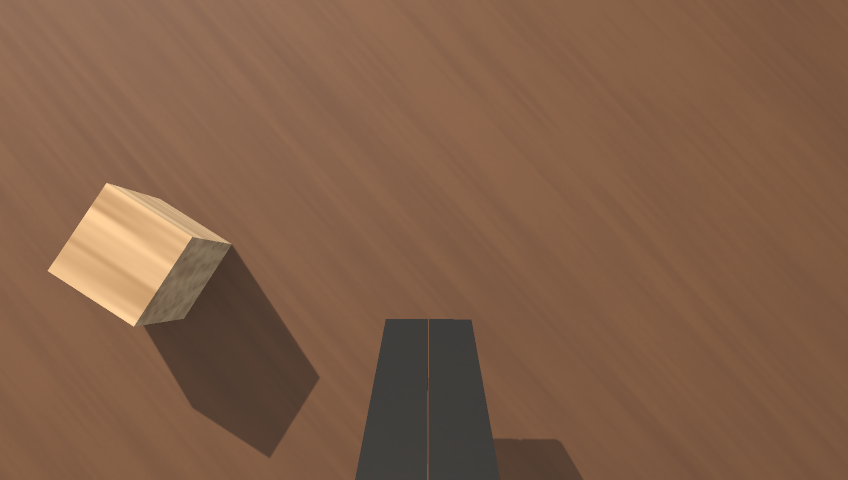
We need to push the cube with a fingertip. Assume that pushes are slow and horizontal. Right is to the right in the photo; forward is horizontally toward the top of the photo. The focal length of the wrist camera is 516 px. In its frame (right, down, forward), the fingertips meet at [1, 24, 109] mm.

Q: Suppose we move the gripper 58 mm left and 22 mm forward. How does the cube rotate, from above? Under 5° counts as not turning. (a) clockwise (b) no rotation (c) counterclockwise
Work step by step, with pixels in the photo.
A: The push goes from [428, 354] to [162, 249].
In the photo, it goes mostly left.
The center of mass is at [148, 256]. Projected to the push's height, it's at [133, 255].
The push's line passes above the center of mass.
Pushing left, above the center of mass, turns it counterclockwise.
Answer: c
